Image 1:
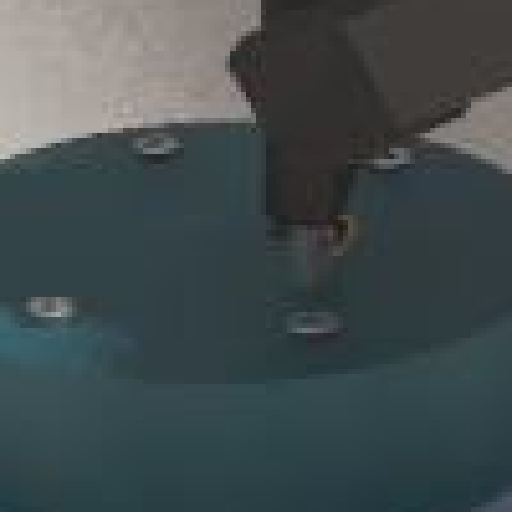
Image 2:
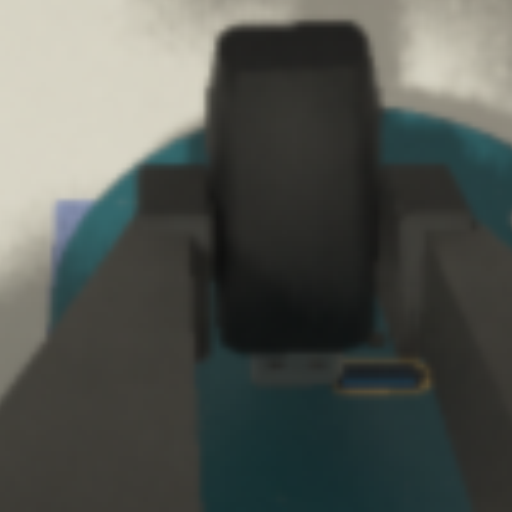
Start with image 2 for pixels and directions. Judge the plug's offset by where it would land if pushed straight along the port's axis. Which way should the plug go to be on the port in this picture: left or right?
right
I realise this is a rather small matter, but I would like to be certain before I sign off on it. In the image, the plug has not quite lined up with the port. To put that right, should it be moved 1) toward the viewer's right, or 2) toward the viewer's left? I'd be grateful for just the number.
1
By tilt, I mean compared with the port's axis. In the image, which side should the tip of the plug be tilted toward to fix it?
Left
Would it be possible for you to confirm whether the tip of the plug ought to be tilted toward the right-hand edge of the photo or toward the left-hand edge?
It ought to be tilted toward the left-hand edge.
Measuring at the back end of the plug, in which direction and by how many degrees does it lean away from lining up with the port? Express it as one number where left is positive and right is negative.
+3°
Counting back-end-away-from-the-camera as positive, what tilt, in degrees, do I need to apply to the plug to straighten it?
2 degrees
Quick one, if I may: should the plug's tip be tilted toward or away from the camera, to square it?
Toward
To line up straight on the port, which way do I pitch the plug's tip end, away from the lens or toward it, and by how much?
Toward the lens, 2°
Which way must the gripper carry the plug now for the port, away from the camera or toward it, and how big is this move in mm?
Away from the camera, 1.3 mm.
